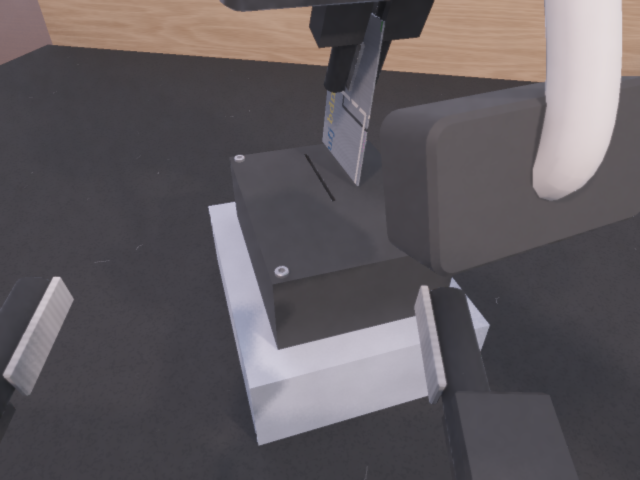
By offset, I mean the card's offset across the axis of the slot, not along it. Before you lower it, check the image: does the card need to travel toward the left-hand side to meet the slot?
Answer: Yes

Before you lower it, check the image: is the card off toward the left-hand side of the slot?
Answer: No

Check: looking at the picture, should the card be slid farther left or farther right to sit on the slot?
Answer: Farther left

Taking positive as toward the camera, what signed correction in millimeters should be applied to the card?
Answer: +11 mm

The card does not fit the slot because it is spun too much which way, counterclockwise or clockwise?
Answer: counterclockwise

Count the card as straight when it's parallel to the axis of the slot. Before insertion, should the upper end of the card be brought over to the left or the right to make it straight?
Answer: left

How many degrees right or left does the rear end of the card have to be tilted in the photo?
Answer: 4° left.
